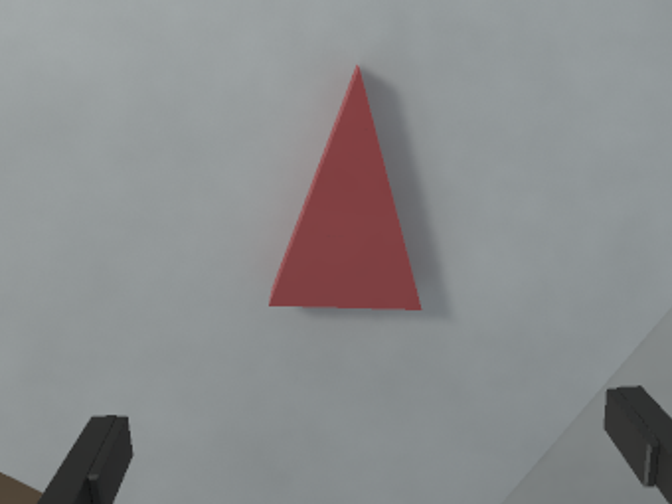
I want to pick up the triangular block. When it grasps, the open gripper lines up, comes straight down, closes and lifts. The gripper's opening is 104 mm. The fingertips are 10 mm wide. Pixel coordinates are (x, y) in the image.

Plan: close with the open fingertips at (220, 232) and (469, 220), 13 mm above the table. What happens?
It's held firmly, and lifts cleanly.
